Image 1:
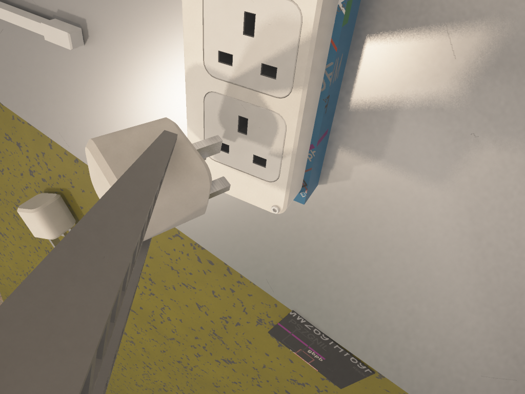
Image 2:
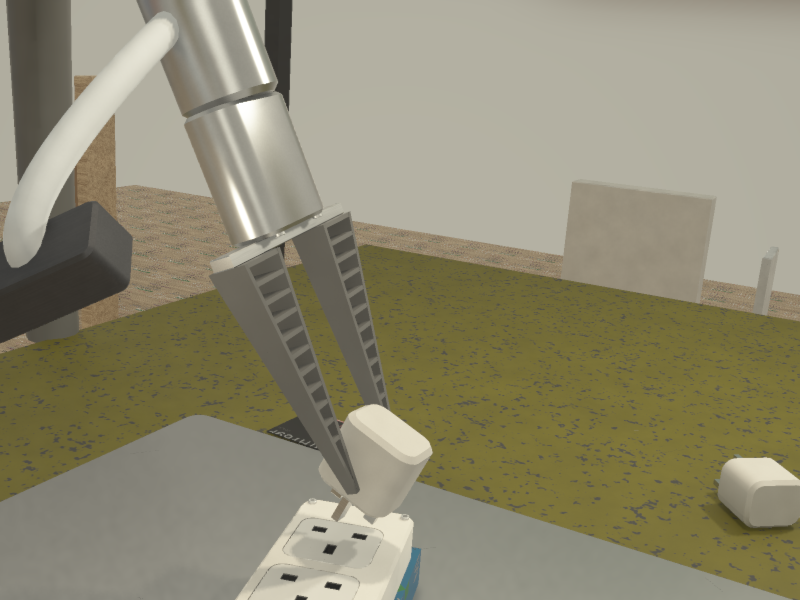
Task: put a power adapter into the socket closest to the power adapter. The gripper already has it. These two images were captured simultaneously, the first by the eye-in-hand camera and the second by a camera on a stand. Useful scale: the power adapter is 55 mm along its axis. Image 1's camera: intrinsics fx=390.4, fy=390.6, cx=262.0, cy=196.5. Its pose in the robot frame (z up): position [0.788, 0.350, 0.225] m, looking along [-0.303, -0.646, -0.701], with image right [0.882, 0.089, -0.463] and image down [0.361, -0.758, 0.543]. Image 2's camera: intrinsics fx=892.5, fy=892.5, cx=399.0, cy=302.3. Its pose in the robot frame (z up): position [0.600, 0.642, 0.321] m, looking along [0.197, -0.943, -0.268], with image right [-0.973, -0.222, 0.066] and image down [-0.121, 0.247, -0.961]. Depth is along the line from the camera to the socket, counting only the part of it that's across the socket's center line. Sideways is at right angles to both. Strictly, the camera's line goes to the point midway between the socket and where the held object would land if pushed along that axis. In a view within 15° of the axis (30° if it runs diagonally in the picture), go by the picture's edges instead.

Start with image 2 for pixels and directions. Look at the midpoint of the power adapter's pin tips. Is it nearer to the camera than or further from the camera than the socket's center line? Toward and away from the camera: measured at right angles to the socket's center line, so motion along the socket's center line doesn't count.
further
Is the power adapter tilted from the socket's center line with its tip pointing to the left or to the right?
left
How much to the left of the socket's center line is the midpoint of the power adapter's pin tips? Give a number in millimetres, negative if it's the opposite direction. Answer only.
-4.3
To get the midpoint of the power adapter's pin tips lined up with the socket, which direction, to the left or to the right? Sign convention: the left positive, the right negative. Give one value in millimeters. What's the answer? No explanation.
4.3
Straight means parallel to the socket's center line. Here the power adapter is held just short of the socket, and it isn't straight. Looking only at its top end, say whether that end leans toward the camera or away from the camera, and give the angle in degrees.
Toward the camera, 5°
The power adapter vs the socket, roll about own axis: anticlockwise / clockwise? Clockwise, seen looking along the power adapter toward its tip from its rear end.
clockwise
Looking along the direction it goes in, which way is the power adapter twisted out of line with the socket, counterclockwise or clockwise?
It's twisted 14° clockwise out of line.
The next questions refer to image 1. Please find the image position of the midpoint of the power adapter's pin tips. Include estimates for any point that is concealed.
(217, 154)
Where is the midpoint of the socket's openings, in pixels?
(241, 138)
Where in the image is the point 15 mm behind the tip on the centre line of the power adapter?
(190, 164)
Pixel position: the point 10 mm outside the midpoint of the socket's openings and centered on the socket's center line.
(231, 147)
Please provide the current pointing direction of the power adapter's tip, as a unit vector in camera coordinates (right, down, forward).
[0.79, -0.36, 0.50]
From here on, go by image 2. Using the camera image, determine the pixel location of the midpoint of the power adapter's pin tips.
(344, 513)
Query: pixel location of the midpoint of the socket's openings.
(334, 541)
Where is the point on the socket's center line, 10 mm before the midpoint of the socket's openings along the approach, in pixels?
(335, 524)
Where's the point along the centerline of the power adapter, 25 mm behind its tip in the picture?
(366, 475)
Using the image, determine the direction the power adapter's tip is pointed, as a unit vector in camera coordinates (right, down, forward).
[-0.47, 0.83, 0.30]
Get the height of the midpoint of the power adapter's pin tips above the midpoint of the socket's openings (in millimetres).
16.2
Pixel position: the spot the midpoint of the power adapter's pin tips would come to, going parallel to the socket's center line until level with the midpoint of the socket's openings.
(342, 541)
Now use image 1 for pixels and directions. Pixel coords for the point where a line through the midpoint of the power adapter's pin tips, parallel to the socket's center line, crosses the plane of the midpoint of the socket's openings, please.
(235, 139)
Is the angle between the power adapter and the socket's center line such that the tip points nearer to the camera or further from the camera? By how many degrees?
16° nearer
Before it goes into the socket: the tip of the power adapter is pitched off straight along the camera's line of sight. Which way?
Toward the lens
